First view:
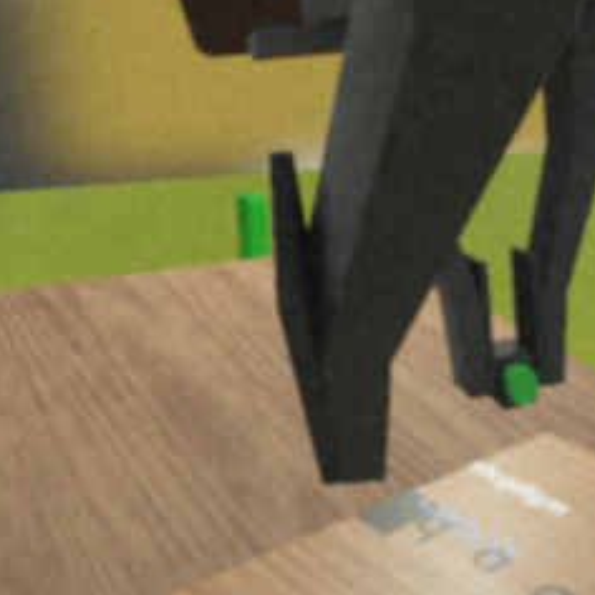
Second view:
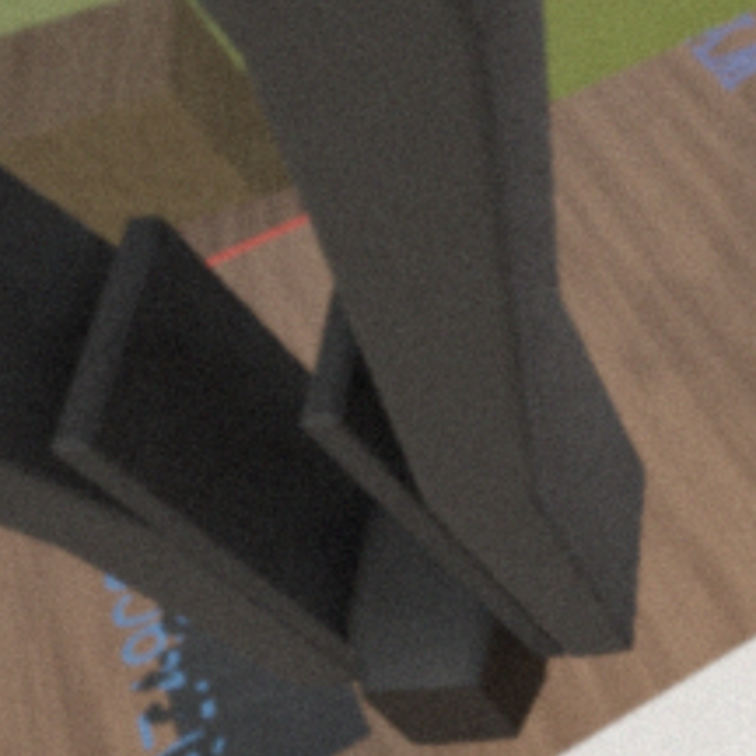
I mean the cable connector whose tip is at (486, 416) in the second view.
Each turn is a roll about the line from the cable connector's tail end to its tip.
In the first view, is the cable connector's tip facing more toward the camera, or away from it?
toward
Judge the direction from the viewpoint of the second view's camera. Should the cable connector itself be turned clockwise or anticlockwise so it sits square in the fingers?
anticlockwise
